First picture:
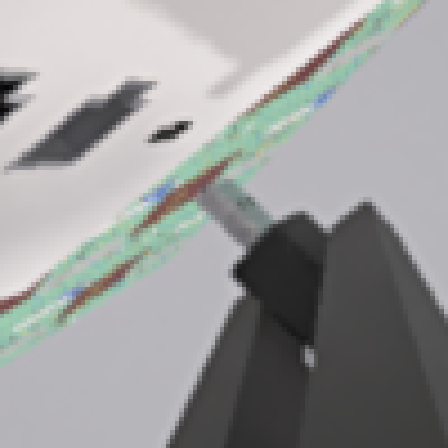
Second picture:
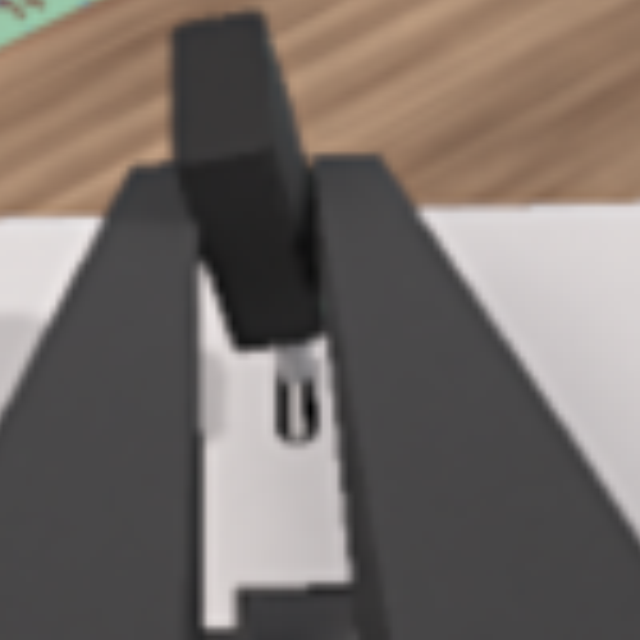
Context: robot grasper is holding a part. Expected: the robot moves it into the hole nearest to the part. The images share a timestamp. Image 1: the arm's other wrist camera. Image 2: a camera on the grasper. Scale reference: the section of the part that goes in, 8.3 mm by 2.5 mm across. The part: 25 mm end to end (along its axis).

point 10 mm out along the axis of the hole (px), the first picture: (233, 216)
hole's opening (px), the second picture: (296, 395)
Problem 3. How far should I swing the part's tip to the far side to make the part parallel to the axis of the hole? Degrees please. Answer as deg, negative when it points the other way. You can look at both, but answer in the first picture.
-1
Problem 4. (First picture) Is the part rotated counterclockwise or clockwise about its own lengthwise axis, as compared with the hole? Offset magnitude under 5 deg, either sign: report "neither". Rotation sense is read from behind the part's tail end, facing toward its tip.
neither
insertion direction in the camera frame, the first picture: [-0.60, -0.80, 0.09]
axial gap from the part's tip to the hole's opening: 6.7 mm
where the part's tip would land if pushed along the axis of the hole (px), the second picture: (296, 398)
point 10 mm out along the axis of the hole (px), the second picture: (295, 308)
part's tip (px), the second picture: (295, 340)
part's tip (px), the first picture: (211, 188)
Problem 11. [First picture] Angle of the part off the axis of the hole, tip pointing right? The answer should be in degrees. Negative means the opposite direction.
-10
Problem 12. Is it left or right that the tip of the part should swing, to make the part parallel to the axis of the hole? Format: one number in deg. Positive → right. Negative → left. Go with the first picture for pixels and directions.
10
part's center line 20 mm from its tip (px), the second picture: (236, 139)
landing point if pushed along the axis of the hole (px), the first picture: (169, 131)
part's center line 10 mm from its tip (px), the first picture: (289, 261)
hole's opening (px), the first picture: (170, 132)
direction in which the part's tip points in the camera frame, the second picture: [0.23, 0.71, 0.67]
